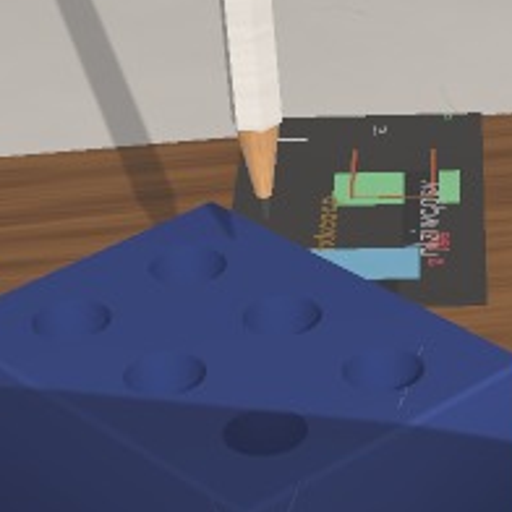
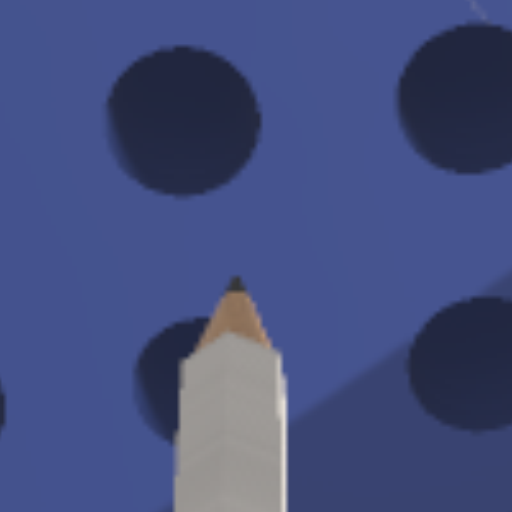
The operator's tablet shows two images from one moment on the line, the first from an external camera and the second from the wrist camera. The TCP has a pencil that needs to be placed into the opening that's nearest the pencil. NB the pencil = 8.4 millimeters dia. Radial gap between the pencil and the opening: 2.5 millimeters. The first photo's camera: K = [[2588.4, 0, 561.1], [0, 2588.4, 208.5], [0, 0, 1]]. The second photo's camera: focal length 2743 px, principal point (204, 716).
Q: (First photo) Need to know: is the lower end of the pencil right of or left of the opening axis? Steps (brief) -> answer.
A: Leading end at (266, 218), opening at (282, 315)
Gap along the axis ≈ 22.3 mm
Pushed straight in, it lands at (274, 336)
Its miss has a component of 8.9 px left
Scale that way ≈ 6.02 px/mm
Offset = 8.9 / 6.02 = 1.5 mm
Answer: left

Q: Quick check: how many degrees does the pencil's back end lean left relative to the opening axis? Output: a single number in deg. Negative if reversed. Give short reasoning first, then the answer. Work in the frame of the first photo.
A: Leading end at (266, 218)
30 mm back along its center line: (250, 49)
If it were straight, that would be at (254, 50)
The difference has a component of 4.0 px left
At about 6.43 px/mm, that's 4.0 / 6.43 = 0.6 mm
Its back end leans asin(0.6 / 30) = 1° that way, so its leading end points right
Answer: 1

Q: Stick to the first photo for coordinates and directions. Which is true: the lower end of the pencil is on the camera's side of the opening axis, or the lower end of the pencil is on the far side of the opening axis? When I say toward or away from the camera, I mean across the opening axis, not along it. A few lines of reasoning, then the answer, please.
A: The first photo: leading end at (266, 218), opening at (282, 315)
The second photo: leading end at (236, 281), opening at (182, 122)
Let g be the gap along the axis, d the offset away from the first photo's camera, and s the offset to the right in the first photo
s ≈ -1.5 mm
In the first photo it looks 15.9 mm out along the axis: 0.86 g + 0.51 d = 15.9
In the second photo it looks 4.6 mm across the axis (right is positive): -0.84 d + 0.54 s = 4.6
Solving: g = 22.3 mm, d = -6.4 mm
Answer: camera's side
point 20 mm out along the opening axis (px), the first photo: (274, 211)
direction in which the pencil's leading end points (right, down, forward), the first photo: [0.03, 0.88, 0.47]
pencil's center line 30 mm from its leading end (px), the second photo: (232, 461)
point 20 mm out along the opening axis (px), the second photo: (180, 214)
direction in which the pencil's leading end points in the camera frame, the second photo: [0.02, -0.56, 0.83]
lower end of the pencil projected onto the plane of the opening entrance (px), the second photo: (234, 175)
